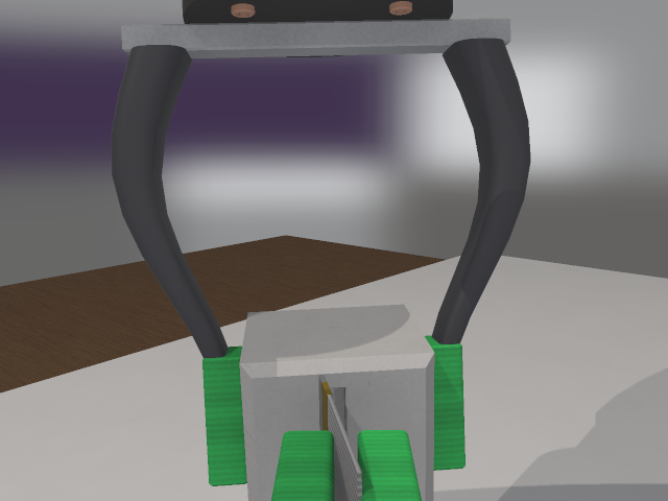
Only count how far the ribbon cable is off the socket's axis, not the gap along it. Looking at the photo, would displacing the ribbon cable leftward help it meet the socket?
No
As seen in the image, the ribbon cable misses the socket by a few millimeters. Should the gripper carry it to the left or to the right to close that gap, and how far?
To the right, 3.6 mm
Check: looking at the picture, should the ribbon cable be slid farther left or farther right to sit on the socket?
Farther right
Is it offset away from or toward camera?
Toward
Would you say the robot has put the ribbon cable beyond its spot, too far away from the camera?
No
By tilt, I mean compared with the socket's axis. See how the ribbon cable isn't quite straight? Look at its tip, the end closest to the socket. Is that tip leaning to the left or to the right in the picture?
Left
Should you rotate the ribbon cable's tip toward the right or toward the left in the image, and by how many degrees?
Toward the right, 5.3°
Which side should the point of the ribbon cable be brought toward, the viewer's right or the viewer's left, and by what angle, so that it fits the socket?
The viewer's right, 5.3°
